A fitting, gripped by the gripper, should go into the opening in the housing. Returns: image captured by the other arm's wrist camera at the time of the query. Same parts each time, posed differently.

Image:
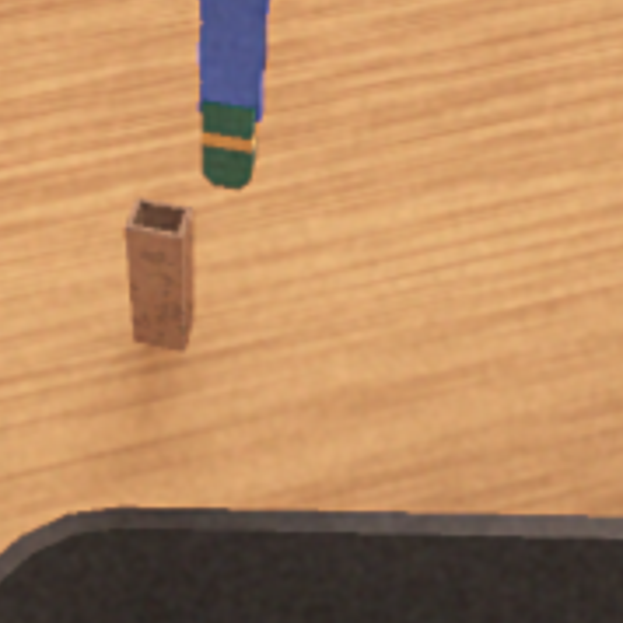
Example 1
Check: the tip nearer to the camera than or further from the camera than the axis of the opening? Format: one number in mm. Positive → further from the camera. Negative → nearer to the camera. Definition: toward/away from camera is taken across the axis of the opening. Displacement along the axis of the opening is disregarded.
-2.9
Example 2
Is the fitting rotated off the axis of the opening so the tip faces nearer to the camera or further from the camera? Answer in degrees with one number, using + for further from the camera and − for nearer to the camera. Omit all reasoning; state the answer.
0

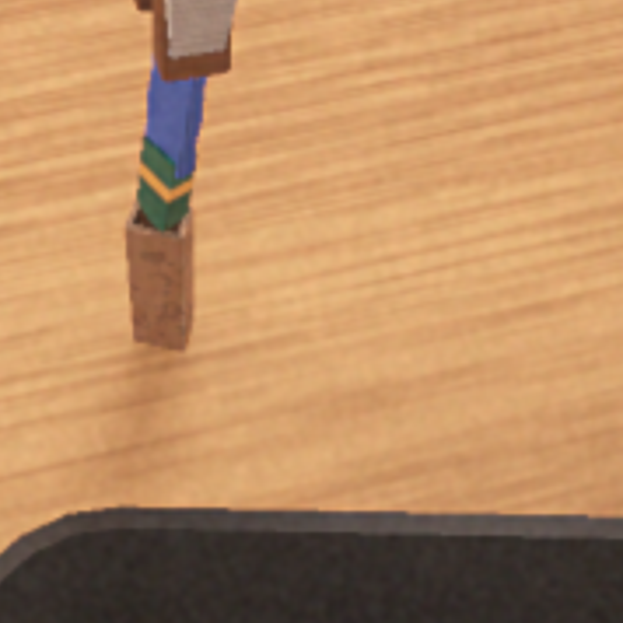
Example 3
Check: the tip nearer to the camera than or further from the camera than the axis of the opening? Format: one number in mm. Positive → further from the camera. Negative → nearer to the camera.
-1.4
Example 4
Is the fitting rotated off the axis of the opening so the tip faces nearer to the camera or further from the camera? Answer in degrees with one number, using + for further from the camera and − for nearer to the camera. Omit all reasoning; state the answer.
1

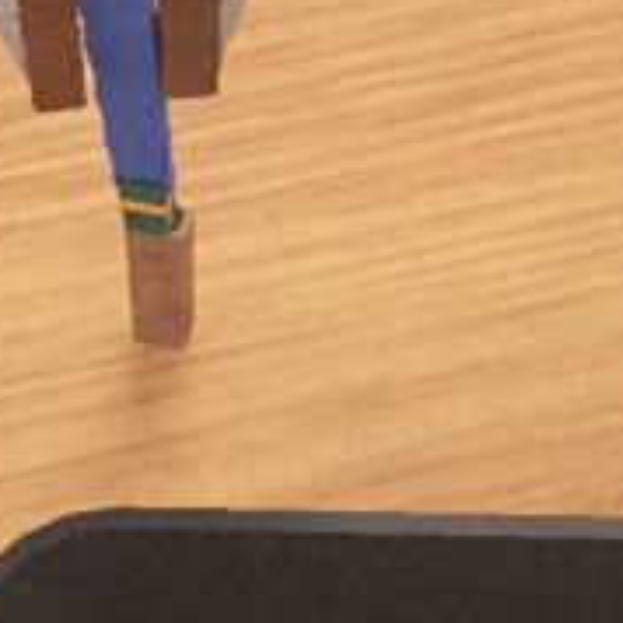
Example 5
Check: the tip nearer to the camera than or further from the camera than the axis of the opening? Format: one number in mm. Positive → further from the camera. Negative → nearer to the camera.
-4.0
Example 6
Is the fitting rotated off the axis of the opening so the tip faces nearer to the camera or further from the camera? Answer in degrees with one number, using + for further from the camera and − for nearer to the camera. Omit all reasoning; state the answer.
12
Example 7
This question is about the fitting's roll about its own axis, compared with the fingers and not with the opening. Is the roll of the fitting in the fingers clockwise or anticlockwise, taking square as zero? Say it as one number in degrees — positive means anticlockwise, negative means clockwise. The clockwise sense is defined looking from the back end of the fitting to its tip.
-19
